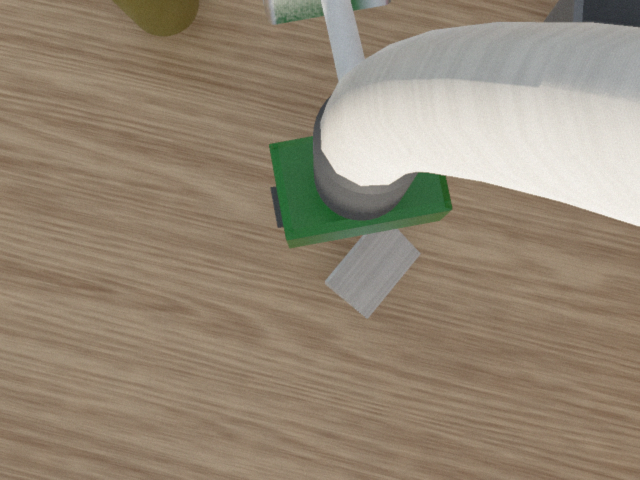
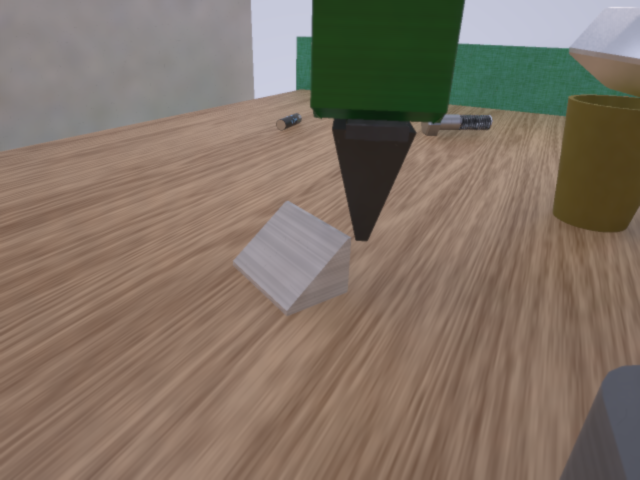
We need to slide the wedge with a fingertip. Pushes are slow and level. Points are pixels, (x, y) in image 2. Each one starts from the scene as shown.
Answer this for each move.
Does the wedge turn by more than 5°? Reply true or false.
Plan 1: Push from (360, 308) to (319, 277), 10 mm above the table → false
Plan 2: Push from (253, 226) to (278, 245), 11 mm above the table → false
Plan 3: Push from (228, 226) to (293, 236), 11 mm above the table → true
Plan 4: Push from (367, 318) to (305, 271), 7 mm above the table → false
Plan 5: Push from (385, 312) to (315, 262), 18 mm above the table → false
